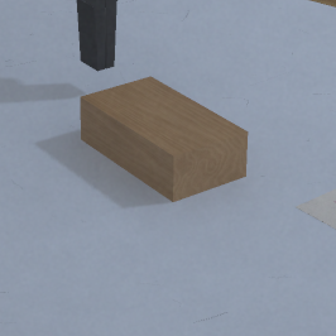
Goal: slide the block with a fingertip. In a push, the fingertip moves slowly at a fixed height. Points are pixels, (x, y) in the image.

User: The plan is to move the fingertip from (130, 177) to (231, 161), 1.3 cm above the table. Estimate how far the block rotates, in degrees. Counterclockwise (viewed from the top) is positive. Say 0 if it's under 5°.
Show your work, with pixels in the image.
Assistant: In the image, it goes mostly right.
The center of mass is at (161, 135).
The push's line passes below the center of mass.
Pushing right, below the center of mass, turns it counterclockwise.
Answer: 38
